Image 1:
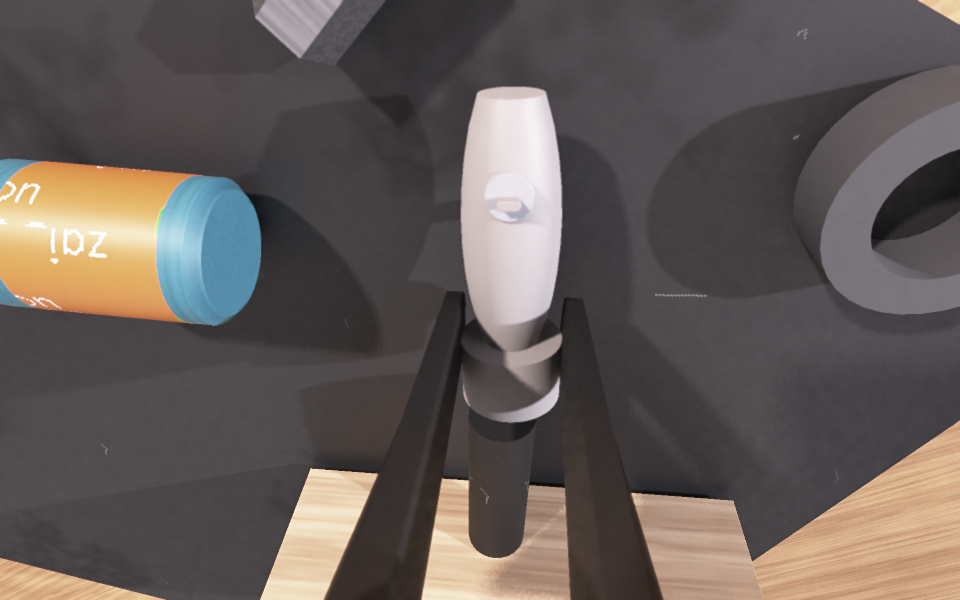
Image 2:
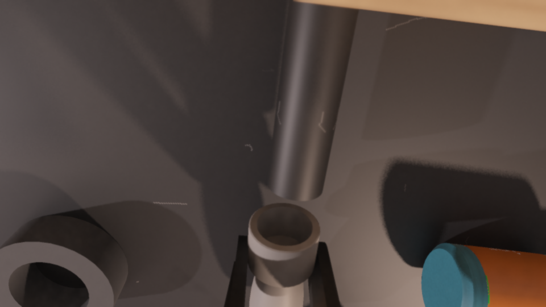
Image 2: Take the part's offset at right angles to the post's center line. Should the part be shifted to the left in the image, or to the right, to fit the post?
It should be shifted to the right.
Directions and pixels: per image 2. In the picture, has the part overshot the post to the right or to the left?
It has overshot to the left.
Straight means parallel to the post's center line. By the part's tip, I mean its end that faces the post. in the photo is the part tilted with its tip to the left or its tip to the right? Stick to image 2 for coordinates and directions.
left
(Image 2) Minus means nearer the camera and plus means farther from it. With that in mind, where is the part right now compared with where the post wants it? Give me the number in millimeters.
-3.1 mm
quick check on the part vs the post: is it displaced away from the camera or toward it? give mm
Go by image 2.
toward the camera, 3.1 mm
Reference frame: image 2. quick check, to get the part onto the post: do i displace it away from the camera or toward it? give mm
away from the camera, 3.1 mm
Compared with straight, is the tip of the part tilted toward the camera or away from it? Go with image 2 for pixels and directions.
The tip is tilted 7° toward the camera.
